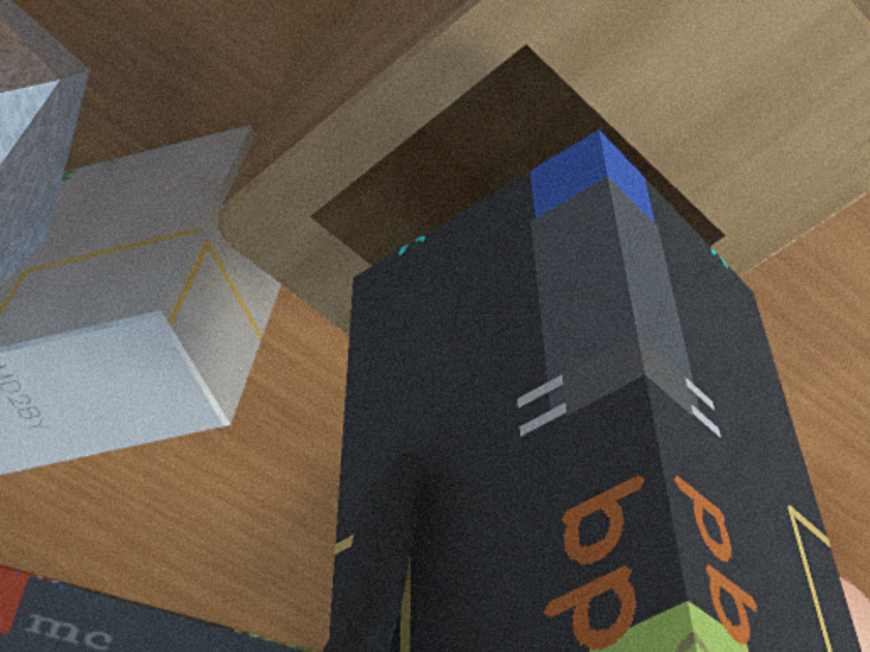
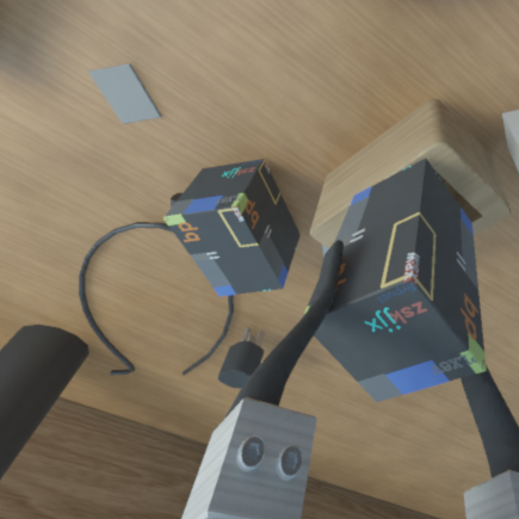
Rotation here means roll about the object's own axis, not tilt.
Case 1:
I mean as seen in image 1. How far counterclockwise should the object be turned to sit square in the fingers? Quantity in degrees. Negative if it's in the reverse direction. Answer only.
23
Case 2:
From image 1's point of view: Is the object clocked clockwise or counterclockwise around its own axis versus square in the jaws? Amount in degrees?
23° clockwise
